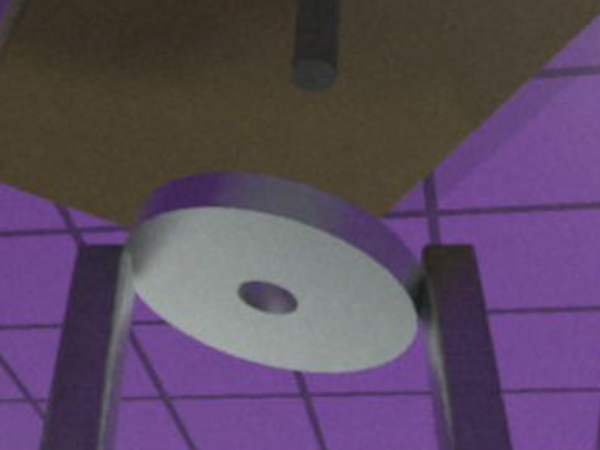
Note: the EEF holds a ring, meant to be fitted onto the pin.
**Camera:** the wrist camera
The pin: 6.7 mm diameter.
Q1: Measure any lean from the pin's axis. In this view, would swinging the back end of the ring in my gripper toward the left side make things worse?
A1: Yes
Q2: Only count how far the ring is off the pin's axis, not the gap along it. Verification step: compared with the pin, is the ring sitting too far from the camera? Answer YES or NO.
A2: YES
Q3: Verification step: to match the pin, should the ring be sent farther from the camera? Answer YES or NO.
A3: NO
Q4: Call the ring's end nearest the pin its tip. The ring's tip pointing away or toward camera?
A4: toward
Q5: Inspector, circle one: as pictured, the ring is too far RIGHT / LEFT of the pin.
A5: Left
